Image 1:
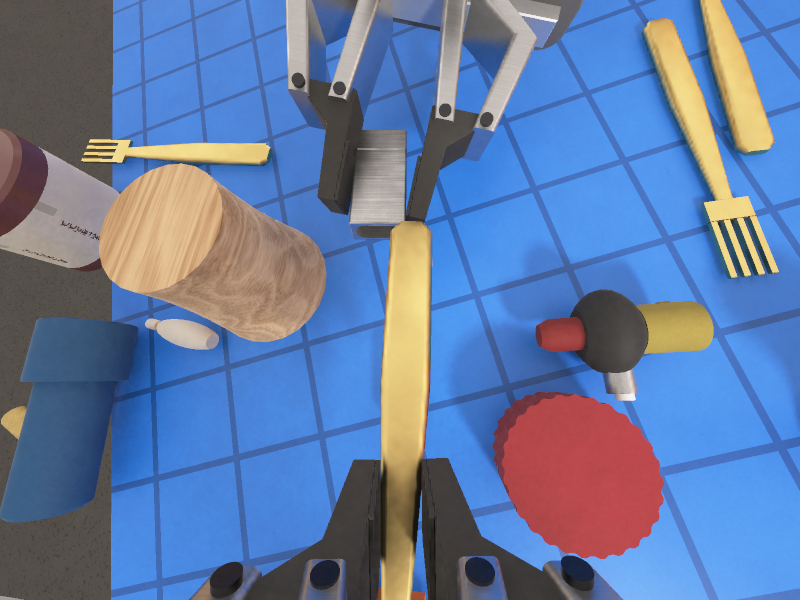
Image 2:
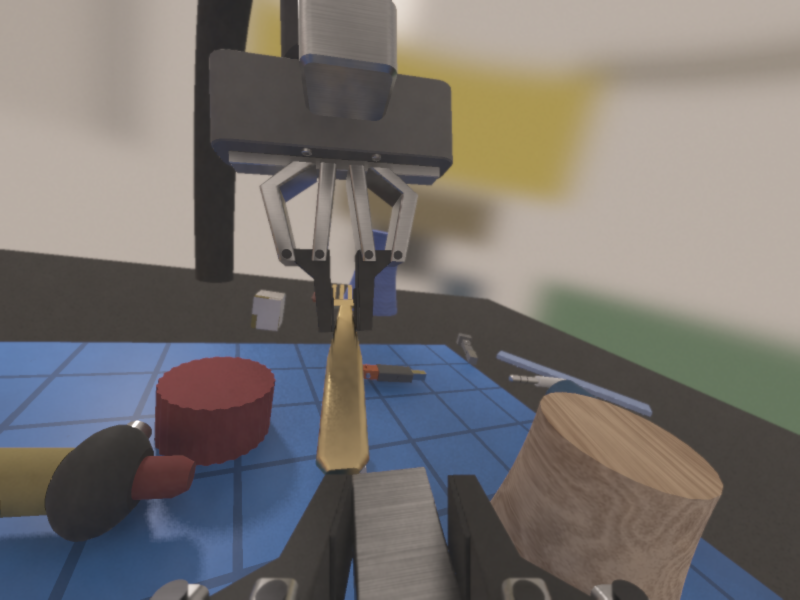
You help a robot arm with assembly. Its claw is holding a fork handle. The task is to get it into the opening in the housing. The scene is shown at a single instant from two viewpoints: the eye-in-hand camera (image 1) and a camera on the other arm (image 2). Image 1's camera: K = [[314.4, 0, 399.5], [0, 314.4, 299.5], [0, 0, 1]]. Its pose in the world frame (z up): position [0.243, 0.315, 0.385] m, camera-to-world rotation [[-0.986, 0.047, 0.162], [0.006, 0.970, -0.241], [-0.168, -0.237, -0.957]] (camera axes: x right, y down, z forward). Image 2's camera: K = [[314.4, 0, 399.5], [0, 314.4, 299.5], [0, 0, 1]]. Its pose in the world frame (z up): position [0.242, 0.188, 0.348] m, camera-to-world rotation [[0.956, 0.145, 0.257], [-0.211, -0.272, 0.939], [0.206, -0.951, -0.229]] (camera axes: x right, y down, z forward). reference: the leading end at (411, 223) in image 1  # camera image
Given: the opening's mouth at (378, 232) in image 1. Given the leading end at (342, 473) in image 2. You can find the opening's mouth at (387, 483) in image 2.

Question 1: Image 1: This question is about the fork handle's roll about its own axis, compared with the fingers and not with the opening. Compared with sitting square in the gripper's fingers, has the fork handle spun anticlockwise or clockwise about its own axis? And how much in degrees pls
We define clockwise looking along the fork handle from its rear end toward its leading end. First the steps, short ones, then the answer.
Across its leading end, its midline runs from (399, 223) to (424, 224)
Square in the fingers, that would run from (399, 223) to (424, 224)
So it's rolled about 0°
Answer: 0°

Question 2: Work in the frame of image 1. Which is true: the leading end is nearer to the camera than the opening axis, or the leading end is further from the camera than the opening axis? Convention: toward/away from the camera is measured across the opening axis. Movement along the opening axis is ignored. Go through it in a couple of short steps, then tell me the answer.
Image 1: leading end at (411, 223), opening at (378, 232)
Image 2: leading end at (342, 473), opening at (387, 483)
Let g be the gap along the axis, d the offset away from image 1's camera, and s the offset to the right in image 1
s ≈ 12.6 mm
In image 1 it looks -3.8 mm out along the axis: 0.83 g + 0.55 d - 0.03 s = -3.8
In image 2 it looks 4.9 mm out along the axis: 0.81 g - 0.58 d + 0.07 s = 4.9
Solving: g = 0.2 mm, d = -6.6 mm
Answer: nearer

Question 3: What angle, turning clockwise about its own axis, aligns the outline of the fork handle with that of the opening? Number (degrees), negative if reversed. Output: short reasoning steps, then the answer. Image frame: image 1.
Across its leading end, its midline runs from (399, 223) to (424, 224)
Matched to the opening, that would run from (399, 223) to (424, 224)
So it's rolled about 0°
Answer: 0

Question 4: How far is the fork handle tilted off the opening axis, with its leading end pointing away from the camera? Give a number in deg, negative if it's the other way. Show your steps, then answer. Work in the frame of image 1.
Leading end at (411, 223)
50 mm back along its center line: (406, 359)
If it were straight, that would be at (411, 358)
The difference has a component of 0.6 px further from the camera
At about 0.65 px/mm, that's 0.6 / 0.65 = 0.9 mm
Its rear end leans asin(0.9 / 50) = 1° that way, so its leading end points nearer to the camera
Answer: -1

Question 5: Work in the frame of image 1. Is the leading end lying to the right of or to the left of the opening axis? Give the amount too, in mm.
right, 12.6 mm

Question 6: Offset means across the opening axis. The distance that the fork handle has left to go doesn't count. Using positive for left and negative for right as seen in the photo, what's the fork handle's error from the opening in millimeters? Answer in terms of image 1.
-12.6 mm

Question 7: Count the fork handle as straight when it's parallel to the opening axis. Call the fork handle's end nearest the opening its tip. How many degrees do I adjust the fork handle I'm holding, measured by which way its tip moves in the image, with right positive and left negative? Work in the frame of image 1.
-2°

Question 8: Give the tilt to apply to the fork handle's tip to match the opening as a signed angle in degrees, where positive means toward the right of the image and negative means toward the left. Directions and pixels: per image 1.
-2°
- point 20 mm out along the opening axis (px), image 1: (376, 278)
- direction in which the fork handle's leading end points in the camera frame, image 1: [0.05, -0.93, 0.35]
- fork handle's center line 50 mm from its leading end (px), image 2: (344, 368)
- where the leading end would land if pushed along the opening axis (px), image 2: (342, 474)
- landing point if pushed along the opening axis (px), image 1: (411, 223)

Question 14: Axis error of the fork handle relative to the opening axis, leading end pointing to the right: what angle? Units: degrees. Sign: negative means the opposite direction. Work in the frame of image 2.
-2

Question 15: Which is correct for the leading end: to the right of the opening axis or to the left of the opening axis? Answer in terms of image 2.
left
